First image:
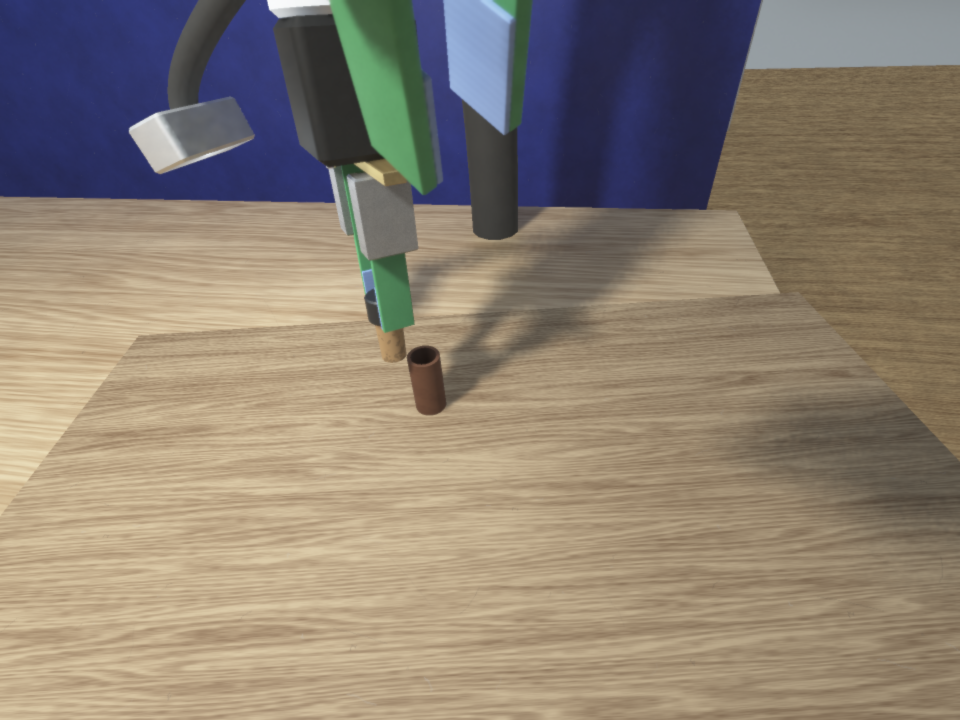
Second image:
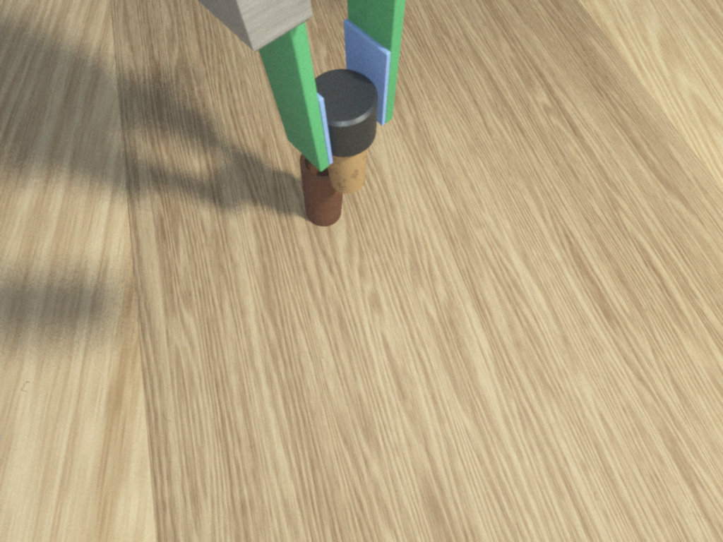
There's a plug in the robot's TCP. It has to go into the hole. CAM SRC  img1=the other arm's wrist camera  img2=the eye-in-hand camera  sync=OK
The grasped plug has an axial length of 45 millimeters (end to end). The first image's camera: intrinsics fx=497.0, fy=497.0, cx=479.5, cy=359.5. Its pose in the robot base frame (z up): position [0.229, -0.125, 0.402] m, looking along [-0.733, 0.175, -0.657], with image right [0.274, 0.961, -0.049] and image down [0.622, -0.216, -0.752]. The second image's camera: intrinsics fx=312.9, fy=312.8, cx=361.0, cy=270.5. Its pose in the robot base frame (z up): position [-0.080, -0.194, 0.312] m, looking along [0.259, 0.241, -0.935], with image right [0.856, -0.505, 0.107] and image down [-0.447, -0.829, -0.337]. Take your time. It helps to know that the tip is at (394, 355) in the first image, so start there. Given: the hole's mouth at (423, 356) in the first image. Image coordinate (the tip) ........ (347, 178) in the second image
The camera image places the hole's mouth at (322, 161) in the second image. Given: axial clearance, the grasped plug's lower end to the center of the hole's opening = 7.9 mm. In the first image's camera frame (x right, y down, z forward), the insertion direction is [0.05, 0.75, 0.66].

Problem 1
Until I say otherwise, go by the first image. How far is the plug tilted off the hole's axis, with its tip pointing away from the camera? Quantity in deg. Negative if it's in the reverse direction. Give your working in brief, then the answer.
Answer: If it were straight, the plug would be seen about 51° from end-on
It's seen about 57° from end-on
Its top leans 57 - 51 = 6° further from the camera, so its tip points nearer to the camera
=> -6
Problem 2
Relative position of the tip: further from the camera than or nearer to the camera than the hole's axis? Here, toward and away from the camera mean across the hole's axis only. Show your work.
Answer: The first image: tip at (394, 355), hole at (423, 356)
The second image: tip at (347, 178), hole at (322, 161)
Let g be the gap along the axis, d the offset away from the first image's camera, and s the offset to the right in the first image
s ≈ -18.9 mm
In the first image it looks 3.2 mm out along the axis: 0.77 g + 0.64 d + 0.02 s = 3.2
In the second image it looks 11.3 mm across the axis (right is positive): -0.91 d - 0.42 s = 11.3
Solving: g = 7.7 mm, d = -3.7 mm
=> Nearer
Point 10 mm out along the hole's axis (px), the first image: (421, 344)
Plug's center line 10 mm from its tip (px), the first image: (392, 343)
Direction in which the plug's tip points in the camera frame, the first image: [0.04, 0.82, 0.56]
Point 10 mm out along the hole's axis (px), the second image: (322, 146)
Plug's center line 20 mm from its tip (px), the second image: (345, 148)
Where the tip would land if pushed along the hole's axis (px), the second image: (346, 188)
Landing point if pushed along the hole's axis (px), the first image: (396, 364)
